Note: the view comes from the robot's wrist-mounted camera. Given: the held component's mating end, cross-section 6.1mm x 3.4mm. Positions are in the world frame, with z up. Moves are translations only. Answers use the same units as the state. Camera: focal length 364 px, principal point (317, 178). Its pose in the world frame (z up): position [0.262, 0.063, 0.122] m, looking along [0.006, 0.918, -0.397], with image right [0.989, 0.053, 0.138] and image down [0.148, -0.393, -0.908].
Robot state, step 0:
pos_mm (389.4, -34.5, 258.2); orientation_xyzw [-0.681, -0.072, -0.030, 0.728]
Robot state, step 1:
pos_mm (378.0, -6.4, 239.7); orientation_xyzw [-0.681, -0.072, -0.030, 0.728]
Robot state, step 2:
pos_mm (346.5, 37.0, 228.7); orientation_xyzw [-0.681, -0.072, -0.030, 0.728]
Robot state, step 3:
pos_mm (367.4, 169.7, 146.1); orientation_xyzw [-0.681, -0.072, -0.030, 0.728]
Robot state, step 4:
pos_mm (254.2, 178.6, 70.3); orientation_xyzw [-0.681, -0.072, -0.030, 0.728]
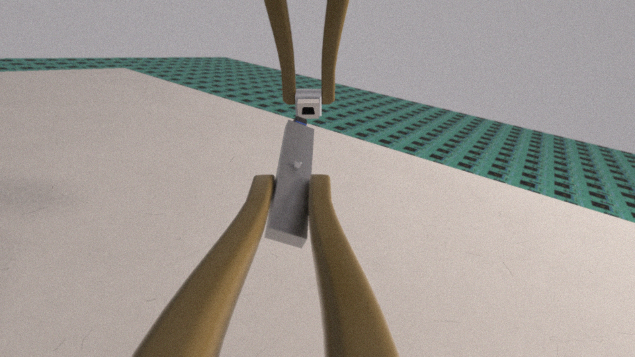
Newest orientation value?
[-0.681, -0.072, -0.030, 0.728]

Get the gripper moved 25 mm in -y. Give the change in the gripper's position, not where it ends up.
(0.0, -25.0, 0.0)
